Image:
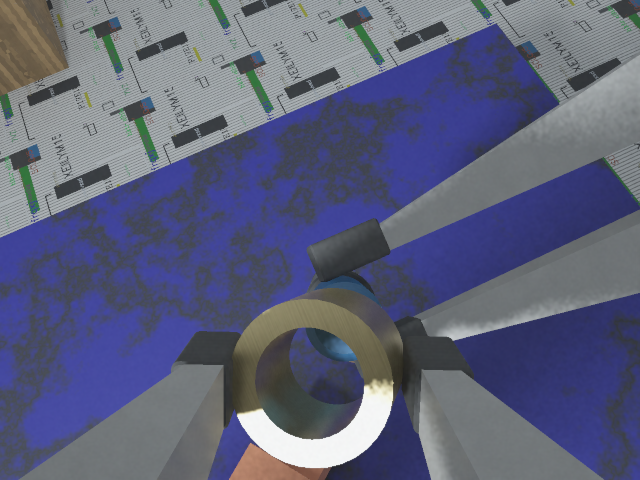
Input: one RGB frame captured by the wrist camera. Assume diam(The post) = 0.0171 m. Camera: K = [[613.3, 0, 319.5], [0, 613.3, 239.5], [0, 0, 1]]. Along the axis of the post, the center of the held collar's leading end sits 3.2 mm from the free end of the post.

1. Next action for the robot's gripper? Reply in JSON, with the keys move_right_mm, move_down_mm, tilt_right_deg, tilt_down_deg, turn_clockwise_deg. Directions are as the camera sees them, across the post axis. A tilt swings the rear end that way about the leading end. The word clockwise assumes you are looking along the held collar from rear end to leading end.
{"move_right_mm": 2.2, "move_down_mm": -6.8, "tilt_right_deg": 13, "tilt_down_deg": -2, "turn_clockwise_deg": 0}
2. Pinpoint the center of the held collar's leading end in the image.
(334, 357)
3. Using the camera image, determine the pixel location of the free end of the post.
(344, 322)
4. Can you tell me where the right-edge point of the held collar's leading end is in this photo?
(405, 361)
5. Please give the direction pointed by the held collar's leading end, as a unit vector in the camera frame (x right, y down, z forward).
[0.22, -0.01, 0.97]
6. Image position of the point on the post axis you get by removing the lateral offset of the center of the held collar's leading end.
(345, 324)
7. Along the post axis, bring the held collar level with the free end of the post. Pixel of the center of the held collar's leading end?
(334, 355)
